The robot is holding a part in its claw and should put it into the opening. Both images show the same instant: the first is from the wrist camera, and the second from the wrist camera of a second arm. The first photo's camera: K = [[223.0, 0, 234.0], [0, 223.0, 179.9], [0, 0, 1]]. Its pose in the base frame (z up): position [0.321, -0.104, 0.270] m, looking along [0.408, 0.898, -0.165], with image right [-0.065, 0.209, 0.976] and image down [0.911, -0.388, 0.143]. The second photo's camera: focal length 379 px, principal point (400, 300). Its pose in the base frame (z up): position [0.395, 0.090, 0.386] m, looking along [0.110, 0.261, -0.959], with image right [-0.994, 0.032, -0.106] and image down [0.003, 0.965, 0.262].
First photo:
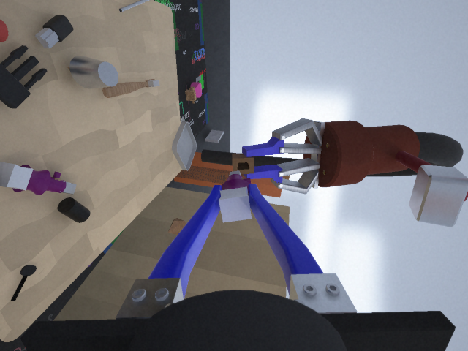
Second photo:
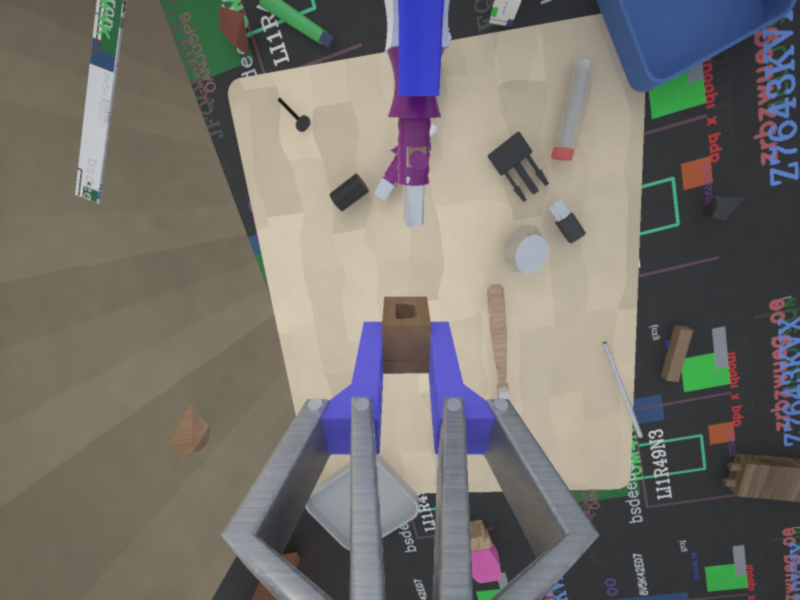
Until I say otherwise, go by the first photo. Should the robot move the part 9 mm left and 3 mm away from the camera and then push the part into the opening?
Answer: Not yet. That move goes the wrong way. Roll the part 7° clockwise, as seen from its tail end. Move the part 9 mm right and 3 mm away from the camera. Then slide it straight in.
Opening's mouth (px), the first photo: (243, 166)
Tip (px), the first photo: (235, 174)
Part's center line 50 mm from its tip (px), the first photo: (235, 195)
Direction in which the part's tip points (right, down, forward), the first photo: [0.00, -0.36, 0.93]
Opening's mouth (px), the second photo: (406, 310)
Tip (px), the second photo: (412, 222)
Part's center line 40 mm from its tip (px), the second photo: (414, 109)
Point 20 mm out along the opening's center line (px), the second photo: (406, 265)
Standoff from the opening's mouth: 35 mm
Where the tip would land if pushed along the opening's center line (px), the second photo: (411, 299)
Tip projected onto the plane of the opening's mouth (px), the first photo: (234, 164)
